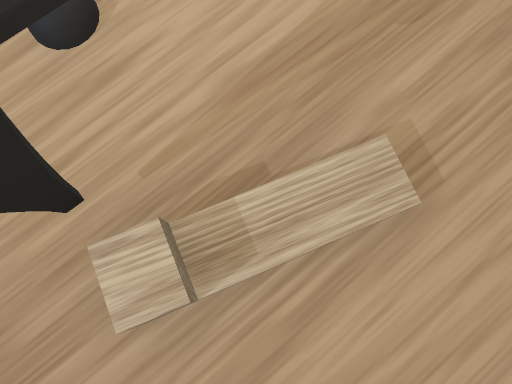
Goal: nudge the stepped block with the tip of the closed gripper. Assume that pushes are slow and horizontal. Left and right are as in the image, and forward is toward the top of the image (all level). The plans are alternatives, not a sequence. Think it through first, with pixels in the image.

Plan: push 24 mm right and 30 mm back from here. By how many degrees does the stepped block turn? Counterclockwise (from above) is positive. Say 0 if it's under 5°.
Center of mass: [239, 238]
Path: [73, 202] to [119, 267]
Looking along the push, its line passes 50 mm right of the center of mass.
Pushing on the right turns it counterclockwise.
Answer: 9

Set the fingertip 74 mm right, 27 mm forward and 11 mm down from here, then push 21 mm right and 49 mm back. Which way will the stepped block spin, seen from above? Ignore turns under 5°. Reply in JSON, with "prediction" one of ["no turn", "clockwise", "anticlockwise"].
Center of mass: [239, 238]
Path: [234, 154] to [277, 253]
Looking along the push, its line passes 14 mm left of the center of mass.
Pushing on the left turns it clockwise.
Answer: {"prediction": "clockwise"}
